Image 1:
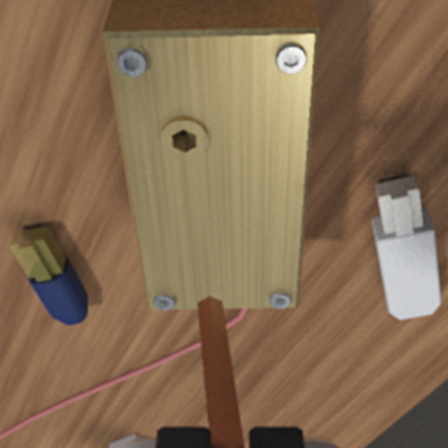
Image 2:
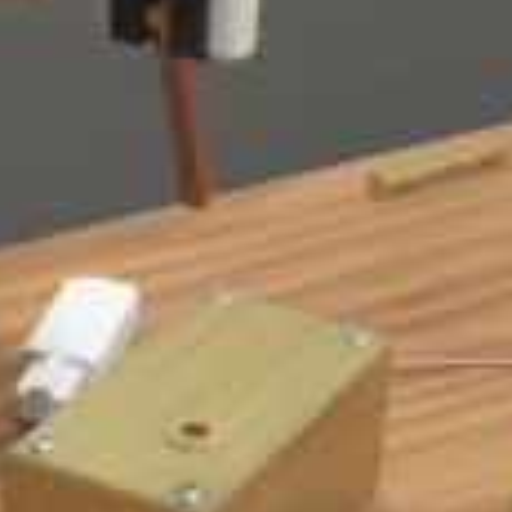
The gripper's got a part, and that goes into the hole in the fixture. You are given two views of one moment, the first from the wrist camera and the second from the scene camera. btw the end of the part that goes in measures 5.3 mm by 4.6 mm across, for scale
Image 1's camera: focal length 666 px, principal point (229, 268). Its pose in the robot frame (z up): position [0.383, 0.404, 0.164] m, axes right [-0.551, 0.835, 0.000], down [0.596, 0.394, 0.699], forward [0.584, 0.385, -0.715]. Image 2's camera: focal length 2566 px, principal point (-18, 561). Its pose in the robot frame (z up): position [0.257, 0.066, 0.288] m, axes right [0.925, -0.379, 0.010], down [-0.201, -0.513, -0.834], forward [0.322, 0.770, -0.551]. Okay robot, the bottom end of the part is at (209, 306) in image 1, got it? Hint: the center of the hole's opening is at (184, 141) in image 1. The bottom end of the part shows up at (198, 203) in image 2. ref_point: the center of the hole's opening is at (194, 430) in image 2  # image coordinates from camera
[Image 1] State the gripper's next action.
Tilt the part's back end 4° to the left and 14° away from the viewer, pivoting on its tip. Move the part 6.9 mm to the left and 7.0 mm toward the viewer. Then push it straight in.
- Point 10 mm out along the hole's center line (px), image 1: (182, 168)
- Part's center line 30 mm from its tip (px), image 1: (224, 424)
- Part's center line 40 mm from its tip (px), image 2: (165, 12)
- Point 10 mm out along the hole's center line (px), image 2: (197, 384)
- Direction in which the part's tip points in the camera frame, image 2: [0.20, 0.74, 0.65]
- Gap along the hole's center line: 42.4 mm
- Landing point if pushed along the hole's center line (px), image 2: (185, 404)
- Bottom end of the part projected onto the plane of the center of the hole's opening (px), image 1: (213, 169)
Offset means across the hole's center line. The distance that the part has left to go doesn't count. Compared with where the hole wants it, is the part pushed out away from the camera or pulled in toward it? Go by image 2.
Pushed out
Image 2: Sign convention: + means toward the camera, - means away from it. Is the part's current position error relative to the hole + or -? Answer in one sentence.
The error is -.
